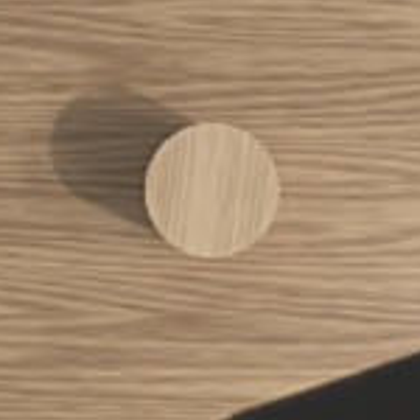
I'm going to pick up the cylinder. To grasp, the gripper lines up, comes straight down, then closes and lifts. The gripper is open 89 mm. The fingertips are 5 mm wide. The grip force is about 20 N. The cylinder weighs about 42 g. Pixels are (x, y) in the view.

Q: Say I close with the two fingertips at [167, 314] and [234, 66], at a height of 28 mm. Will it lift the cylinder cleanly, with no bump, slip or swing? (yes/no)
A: yes
